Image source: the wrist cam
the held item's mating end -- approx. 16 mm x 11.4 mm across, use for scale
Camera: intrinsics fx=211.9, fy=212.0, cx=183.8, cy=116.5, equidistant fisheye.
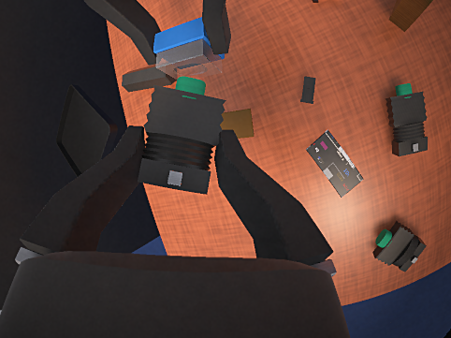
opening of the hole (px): [190, 70]
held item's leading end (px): [191, 82]
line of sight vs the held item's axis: 65°
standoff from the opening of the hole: 8.8 mm
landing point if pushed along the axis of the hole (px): [191, 67]
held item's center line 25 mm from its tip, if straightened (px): [191, 127]
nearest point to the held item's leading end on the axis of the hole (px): [190, 84]
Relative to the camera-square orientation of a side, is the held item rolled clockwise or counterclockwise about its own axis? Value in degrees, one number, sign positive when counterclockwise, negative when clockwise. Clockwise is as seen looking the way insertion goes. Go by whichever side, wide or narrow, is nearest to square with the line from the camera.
-4
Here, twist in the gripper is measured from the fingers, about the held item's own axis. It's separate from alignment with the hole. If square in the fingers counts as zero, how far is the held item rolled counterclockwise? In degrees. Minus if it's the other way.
-5
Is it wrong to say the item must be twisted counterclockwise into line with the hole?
No
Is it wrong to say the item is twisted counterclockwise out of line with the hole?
Yes
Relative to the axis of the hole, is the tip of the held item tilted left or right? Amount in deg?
10° right
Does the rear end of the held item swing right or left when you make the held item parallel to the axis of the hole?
right
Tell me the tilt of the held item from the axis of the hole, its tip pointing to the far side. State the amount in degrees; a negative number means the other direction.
4
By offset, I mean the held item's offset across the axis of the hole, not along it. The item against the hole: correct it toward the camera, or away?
away
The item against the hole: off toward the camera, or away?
toward the camera
